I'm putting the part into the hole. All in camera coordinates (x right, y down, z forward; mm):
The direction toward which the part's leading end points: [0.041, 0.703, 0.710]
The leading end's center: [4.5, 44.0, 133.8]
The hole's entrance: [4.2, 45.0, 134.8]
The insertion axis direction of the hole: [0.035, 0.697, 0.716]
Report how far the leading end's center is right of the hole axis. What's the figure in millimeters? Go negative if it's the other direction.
+0.3
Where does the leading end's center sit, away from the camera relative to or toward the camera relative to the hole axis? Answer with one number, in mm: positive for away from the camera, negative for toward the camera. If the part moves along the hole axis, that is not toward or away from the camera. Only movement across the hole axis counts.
0.0
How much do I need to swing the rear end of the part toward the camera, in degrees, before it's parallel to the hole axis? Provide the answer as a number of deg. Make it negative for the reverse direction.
0
